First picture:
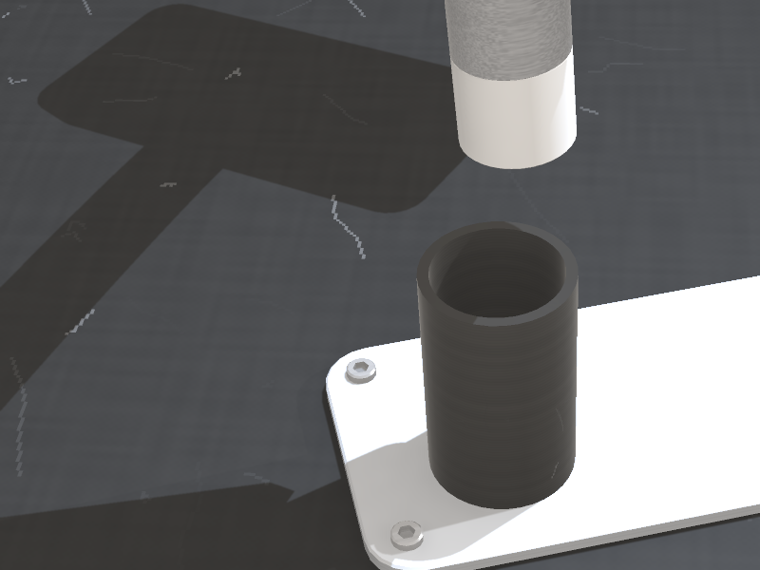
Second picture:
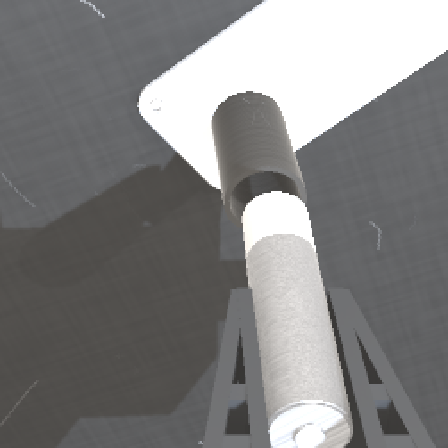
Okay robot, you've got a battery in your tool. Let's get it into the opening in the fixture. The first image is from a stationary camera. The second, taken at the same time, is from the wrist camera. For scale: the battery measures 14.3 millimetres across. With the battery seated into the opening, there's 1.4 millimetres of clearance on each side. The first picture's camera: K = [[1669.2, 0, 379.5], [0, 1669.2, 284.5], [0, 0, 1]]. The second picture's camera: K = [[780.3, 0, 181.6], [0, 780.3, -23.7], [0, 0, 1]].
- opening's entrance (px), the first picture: (497, 271)
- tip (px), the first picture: (517, 136)
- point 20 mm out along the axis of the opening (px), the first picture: (493, 140)
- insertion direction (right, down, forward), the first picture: [0.07, 0.76, 0.65]
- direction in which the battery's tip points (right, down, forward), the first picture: [0.11, 0.77, 0.63]
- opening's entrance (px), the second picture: (265, 200)
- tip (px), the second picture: (274, 217)
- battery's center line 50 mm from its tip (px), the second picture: (308, 433)
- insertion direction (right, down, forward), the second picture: [-0.05, -0.40, 0.91]
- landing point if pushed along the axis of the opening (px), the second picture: (264, 173)
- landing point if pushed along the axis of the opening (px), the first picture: (519, 232)
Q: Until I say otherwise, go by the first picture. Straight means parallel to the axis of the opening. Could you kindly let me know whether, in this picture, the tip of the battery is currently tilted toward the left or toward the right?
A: The tip is tilted toward the right.
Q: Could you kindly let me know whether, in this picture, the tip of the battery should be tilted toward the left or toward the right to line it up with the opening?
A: The tip should be tilted toward the left.
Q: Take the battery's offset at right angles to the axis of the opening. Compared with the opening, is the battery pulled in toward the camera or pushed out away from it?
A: Pushed out
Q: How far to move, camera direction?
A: 8 mm toward the camera.
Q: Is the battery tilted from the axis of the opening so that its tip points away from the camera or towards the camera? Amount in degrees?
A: towards, 1°
